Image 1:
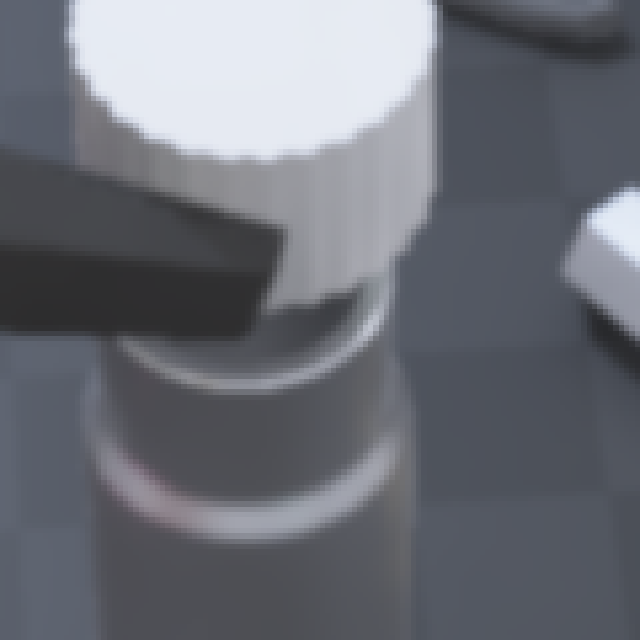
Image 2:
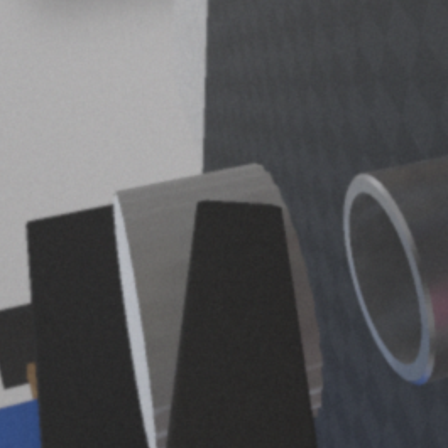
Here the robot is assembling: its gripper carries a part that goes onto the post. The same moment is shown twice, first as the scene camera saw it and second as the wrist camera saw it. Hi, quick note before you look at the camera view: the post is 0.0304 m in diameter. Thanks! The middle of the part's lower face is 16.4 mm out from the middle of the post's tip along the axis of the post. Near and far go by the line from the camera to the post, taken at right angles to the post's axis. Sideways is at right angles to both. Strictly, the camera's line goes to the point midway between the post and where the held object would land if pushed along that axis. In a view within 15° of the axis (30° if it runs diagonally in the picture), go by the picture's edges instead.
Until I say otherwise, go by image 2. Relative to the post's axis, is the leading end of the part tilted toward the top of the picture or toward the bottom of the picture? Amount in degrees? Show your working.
Leading end at x=278, y=283
20 mm back along its center line: x=146, y=315
If it were straight, that would be at x=146, y=315
The difference has a component of 0.0 px toward the top of the picture
At about 7.66 px/mm, that's 0.0 / 7.66 = 0.0 mm
Its back end leans asin(0.0 / 20) = 0° that way
So: 0 deg
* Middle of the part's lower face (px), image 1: x=256, y=175
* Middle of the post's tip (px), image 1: x=242, y=270
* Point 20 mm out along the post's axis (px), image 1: x=239, y=137
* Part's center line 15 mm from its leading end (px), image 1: x=253, y=72
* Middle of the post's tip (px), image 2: x=381, y=275
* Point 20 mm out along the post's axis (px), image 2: x=258, y=305
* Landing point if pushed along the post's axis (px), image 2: x=379, y=259
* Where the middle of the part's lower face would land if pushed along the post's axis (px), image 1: x=258, y=283
